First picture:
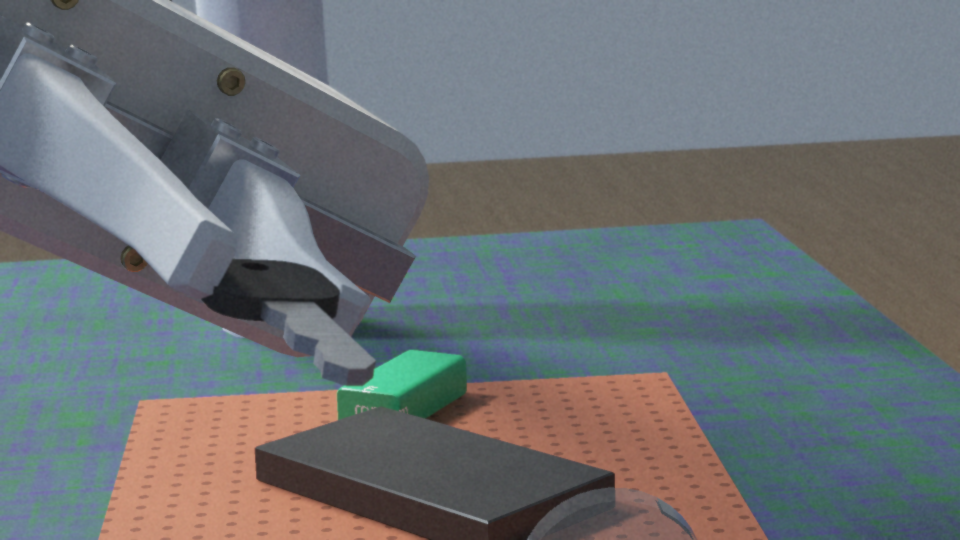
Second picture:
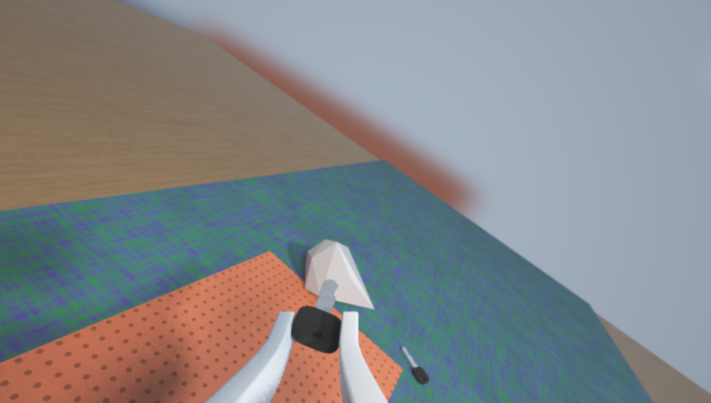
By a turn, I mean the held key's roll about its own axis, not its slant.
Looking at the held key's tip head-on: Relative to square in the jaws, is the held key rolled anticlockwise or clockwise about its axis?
Anticlockwise
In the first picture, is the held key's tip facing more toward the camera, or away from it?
Toward
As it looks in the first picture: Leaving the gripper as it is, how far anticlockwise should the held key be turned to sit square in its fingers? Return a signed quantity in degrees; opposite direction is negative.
-23
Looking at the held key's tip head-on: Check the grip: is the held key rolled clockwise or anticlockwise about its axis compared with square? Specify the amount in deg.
Anticlockwise, 23 degrees
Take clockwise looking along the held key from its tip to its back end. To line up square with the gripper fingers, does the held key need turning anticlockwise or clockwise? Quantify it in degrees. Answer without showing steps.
Clockwise, 23 degrees
